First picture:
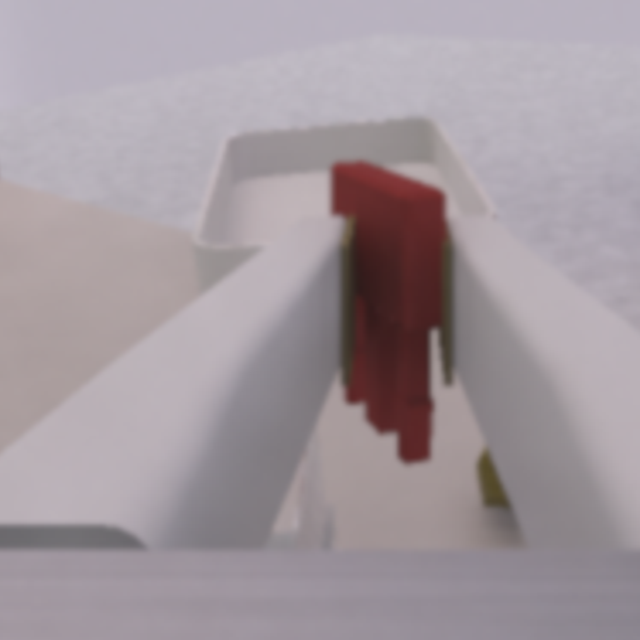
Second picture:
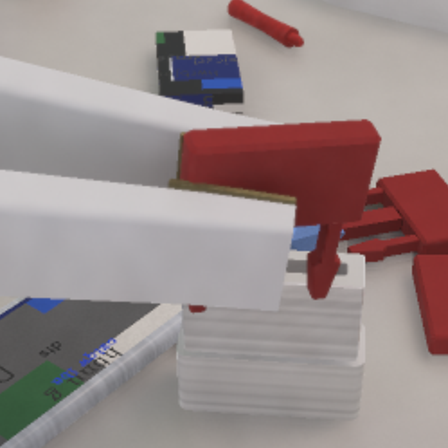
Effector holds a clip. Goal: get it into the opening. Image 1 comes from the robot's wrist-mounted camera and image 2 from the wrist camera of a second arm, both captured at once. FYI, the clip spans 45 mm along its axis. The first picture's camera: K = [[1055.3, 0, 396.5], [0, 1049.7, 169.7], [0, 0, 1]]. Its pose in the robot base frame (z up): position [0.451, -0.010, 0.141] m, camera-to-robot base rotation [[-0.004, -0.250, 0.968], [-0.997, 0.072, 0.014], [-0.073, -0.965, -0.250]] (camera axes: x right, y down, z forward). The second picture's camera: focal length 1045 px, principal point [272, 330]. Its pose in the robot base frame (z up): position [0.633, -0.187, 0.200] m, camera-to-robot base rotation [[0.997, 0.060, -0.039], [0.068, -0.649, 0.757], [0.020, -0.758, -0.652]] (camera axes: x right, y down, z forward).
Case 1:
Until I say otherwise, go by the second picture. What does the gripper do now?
Swing the clip's tail end 6° to the left and 5° away from the viewer, pivoting on its leading end. Roll it 21° clockwise, as seen from its tail end. Move the clip 3.8 mm to the right and 21.2 mm away from the viewer. Then guide it straight in.
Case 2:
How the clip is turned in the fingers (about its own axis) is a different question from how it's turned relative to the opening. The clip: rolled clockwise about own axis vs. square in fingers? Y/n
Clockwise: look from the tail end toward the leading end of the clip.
no
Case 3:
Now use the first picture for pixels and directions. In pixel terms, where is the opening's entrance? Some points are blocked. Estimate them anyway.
[268, 460]
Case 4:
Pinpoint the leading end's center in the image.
[384, 427]
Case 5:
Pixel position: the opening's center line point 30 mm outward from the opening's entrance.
[250, 306]
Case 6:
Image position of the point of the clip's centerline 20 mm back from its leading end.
[383, 318]
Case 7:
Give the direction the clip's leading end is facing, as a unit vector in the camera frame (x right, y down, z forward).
[0.00, 0.99, 0.14]
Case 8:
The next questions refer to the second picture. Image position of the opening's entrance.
[274, 264]
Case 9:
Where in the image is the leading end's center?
[257, 298]
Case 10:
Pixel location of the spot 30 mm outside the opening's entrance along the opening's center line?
[276, 159]
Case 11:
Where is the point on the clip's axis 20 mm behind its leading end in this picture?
[268, 231]
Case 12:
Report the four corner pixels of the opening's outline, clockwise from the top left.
[202, 254], [347, 262], [347, 275], [199, 267]
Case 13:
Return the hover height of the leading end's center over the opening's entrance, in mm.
6.4
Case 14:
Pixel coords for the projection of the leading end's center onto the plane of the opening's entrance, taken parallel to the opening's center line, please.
[257, 320]
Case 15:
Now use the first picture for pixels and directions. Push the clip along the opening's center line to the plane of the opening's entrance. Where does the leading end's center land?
[386, 460]
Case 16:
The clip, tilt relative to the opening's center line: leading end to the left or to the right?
left
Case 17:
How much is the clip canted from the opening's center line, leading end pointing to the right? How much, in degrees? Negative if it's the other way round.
-5
